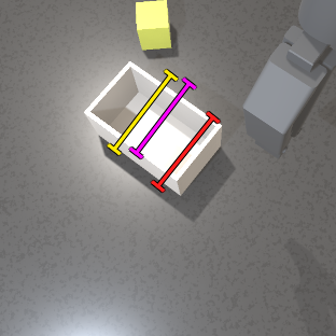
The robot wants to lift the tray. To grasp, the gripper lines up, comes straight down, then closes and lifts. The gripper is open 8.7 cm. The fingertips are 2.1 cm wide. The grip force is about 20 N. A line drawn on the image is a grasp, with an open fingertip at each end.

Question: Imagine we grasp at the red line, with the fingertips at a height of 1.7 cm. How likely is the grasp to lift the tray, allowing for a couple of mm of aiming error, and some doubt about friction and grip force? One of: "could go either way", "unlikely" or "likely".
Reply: likely
